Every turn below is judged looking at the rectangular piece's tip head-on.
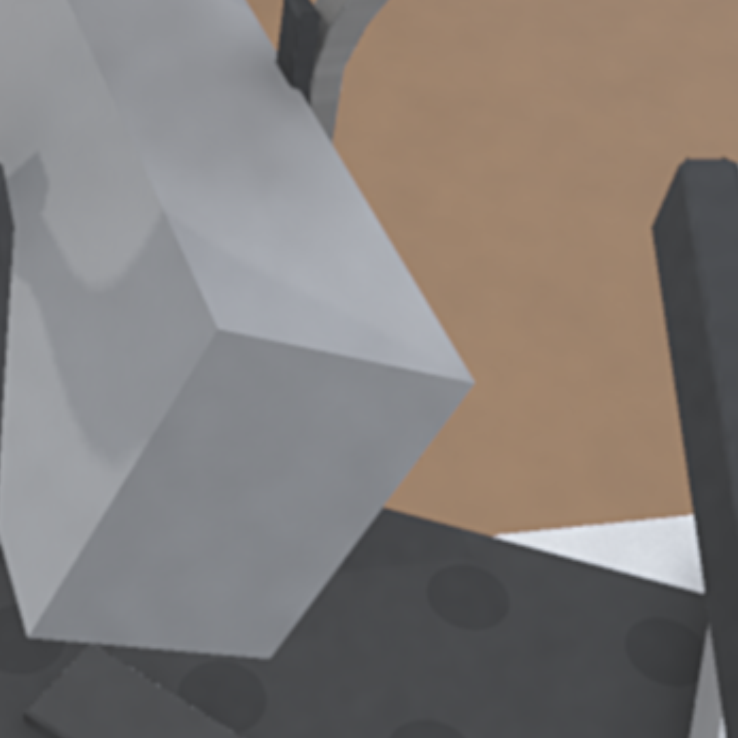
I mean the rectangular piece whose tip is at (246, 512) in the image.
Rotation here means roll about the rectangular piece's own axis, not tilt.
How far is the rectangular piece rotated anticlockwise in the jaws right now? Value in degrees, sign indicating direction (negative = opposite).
-24
